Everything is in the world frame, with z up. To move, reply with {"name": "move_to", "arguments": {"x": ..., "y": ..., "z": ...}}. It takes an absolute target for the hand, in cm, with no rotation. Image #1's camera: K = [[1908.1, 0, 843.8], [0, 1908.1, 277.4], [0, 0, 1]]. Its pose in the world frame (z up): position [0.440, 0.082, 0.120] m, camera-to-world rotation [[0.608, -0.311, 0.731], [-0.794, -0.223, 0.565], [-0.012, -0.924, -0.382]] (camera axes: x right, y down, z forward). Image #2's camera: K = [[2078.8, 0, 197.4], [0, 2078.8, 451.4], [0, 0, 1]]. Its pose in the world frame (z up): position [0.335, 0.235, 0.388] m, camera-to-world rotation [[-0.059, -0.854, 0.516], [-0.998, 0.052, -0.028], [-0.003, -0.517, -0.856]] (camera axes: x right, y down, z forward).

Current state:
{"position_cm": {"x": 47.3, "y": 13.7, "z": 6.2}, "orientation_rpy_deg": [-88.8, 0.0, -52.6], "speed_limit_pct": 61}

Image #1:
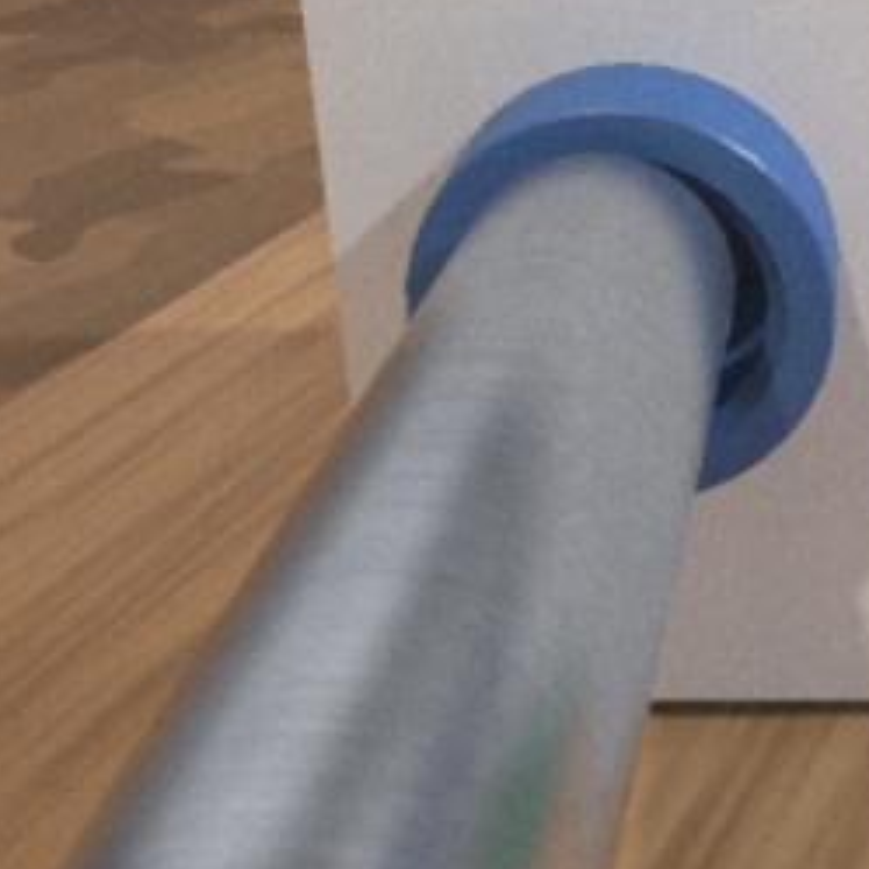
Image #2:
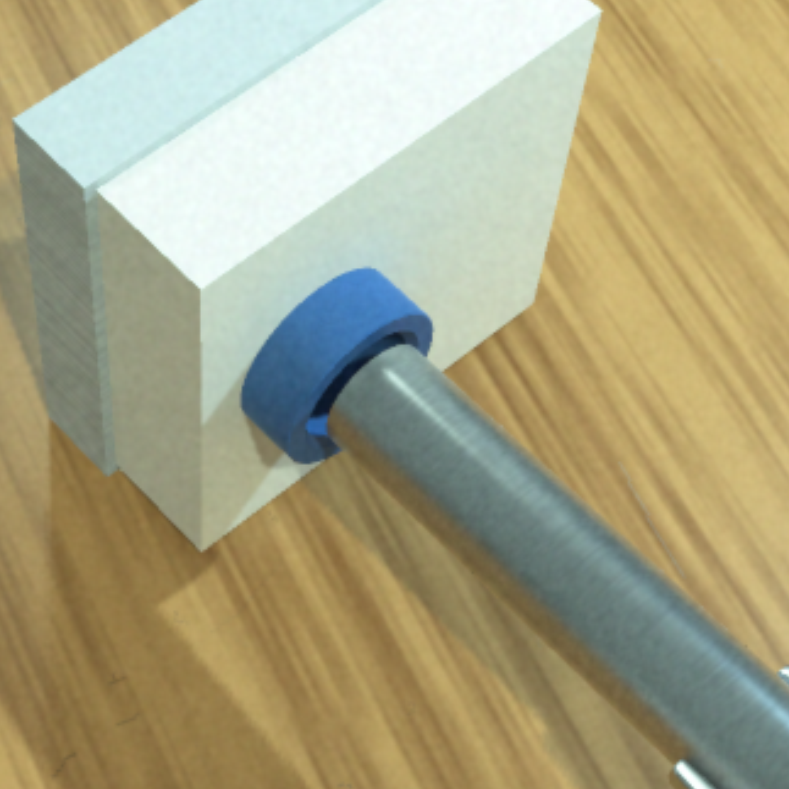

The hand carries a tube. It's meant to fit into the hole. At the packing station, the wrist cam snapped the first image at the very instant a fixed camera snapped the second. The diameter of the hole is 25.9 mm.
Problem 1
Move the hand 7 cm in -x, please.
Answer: {"name": "move_to", "arguments": {"x": 40.3, "y": 13.7, "z": 6.2}}

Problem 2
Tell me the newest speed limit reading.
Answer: 61%
